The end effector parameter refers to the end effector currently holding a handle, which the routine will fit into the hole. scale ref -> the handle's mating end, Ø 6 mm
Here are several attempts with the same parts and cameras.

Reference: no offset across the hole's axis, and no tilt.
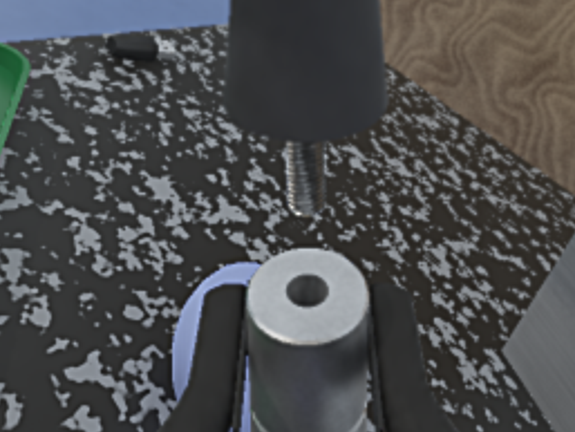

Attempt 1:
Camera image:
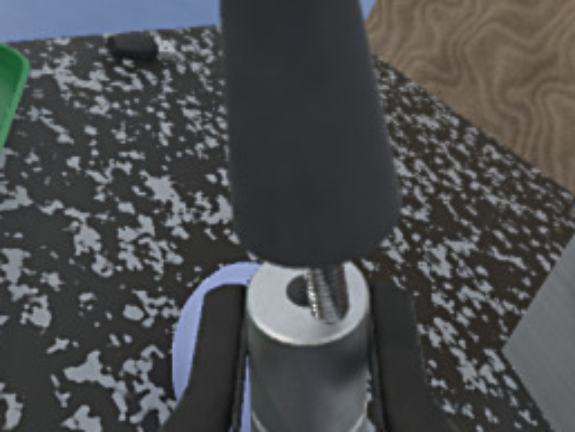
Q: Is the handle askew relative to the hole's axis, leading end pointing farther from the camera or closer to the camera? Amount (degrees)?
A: Farther, 2°
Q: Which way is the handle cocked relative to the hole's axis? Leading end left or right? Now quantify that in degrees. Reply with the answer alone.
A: Right, 6°
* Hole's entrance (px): [307, 290]

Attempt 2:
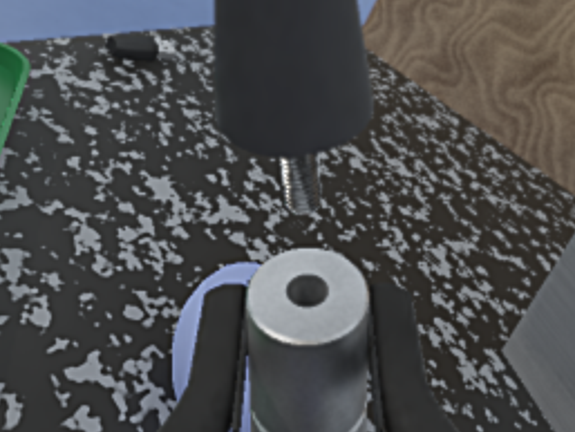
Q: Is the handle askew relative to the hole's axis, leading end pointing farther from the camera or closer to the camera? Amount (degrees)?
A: Farther, 5°
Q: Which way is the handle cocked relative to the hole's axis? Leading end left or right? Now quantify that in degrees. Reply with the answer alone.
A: Right, 4°
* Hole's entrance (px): [307, 290]
